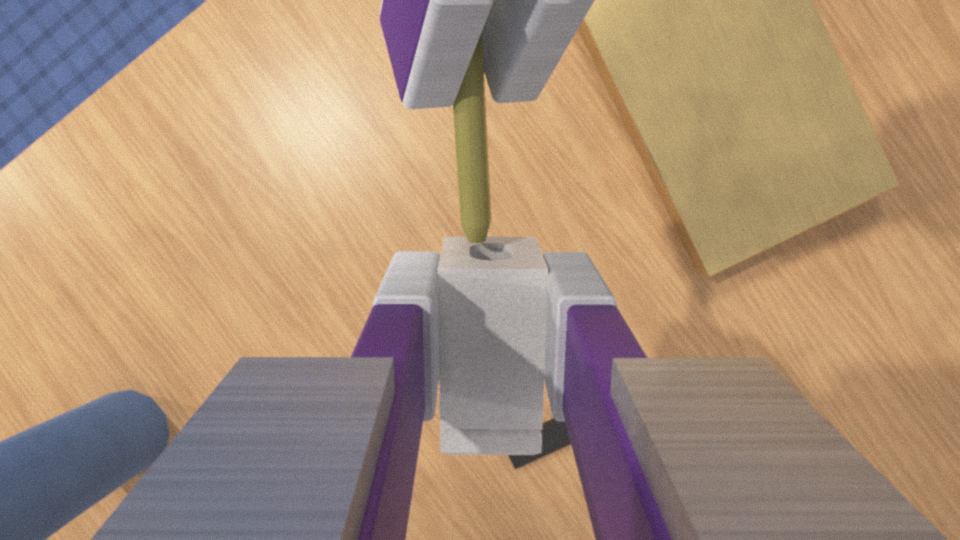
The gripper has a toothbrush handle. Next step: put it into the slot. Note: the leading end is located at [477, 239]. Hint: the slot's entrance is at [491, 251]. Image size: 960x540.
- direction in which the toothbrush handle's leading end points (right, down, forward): [0.06, 0.96, 0.27]

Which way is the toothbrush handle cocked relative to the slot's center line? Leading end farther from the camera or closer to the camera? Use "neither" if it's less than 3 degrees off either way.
neither

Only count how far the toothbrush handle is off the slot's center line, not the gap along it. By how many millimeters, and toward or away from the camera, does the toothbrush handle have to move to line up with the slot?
2.2 mm toward the camera.

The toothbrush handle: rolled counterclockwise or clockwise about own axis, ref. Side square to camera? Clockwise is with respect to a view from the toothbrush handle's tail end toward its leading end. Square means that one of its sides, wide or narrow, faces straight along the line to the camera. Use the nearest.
clockwise
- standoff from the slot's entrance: 2.2 mm
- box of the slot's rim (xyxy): [469, 243, 513, 260]

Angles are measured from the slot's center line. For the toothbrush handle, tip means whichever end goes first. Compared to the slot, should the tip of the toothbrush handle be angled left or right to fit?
Left.

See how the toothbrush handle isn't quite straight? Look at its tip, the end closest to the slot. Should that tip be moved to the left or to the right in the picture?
Left

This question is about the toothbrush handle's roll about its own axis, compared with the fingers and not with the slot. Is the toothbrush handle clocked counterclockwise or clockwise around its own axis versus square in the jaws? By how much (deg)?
clockwise, 25 degrees
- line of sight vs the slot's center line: 75 degrees

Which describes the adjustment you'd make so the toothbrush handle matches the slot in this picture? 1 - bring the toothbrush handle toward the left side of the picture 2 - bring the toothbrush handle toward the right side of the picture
2

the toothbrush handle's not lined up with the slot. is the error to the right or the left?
to the left
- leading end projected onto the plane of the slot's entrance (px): [477, 248]
